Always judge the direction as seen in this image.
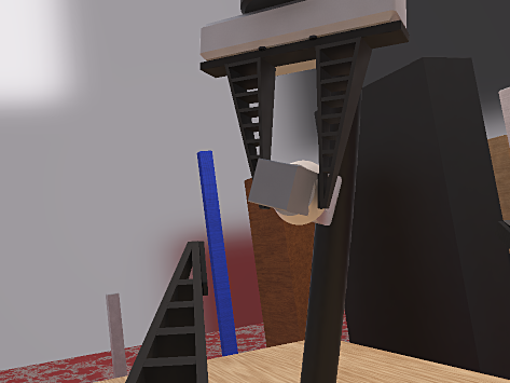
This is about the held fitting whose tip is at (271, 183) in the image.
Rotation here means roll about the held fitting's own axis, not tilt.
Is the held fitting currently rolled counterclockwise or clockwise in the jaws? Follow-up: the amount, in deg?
clockwise, 14°
